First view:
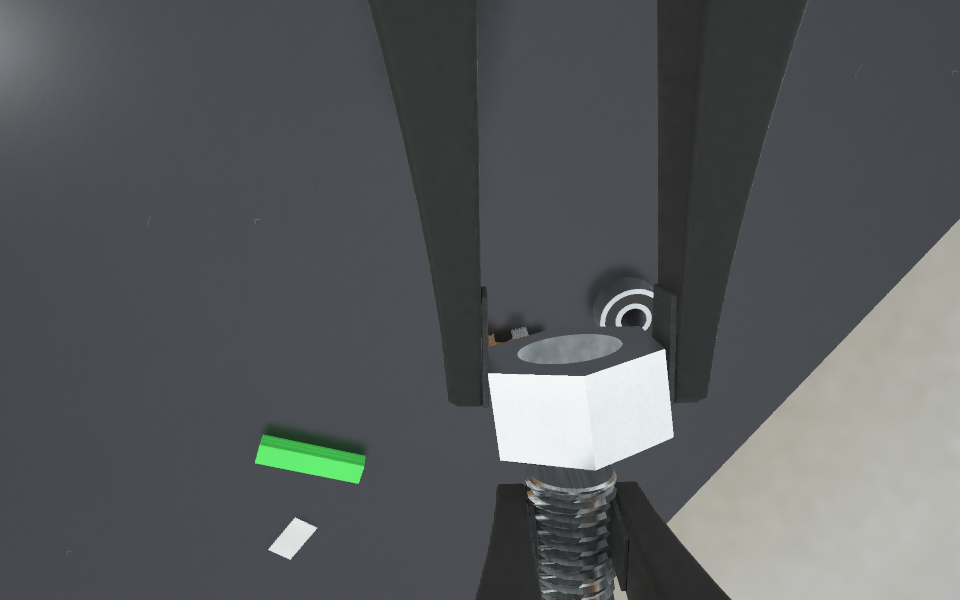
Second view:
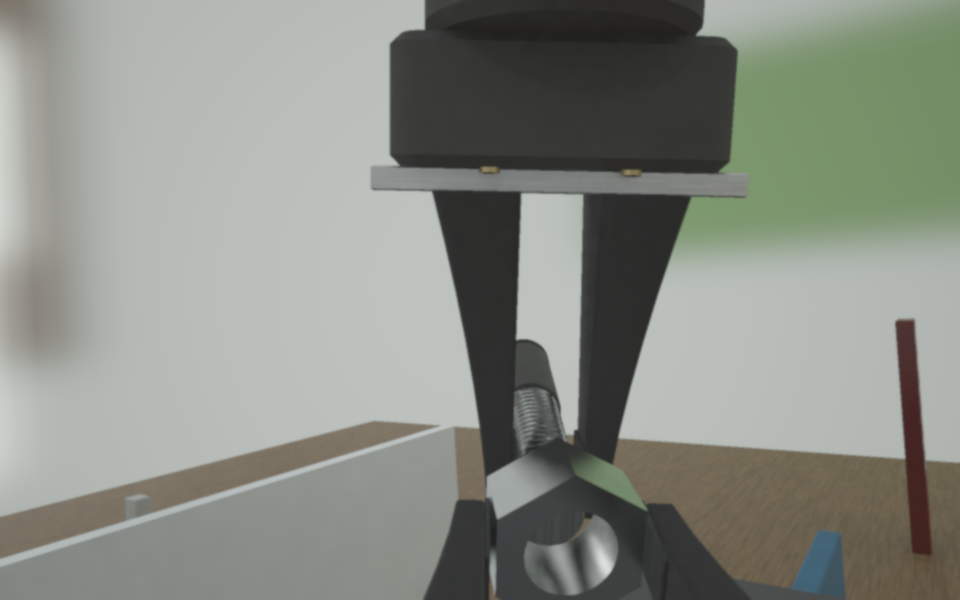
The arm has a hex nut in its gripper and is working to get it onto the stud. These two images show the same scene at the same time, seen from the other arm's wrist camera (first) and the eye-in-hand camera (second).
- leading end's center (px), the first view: (579,431)
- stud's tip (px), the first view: (570,468)
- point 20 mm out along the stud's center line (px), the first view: (571,379)
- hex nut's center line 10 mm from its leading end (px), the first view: (573,382)
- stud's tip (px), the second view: (547,515)
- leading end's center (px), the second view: (553,508)
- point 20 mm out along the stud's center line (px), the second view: (555,565)
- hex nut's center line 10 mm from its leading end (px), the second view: (563,534)
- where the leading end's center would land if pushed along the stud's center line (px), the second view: (548,480)
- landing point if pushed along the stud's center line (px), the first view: (578,491)

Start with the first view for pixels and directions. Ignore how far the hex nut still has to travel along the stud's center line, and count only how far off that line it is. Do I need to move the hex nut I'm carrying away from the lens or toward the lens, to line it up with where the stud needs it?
I need to move it away from the lens.

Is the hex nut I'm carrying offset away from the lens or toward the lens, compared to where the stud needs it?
It's offset toward the lens.

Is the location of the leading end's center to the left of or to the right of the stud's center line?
right

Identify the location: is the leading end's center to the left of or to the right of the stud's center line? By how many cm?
0.17 cm right

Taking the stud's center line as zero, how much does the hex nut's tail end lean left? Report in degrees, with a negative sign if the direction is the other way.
7

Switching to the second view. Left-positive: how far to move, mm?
1.7 mm

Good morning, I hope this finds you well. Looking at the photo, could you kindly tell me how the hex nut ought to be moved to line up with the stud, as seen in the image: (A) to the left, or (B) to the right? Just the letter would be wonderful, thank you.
A

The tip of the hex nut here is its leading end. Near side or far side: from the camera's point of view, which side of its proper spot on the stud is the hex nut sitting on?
Near side
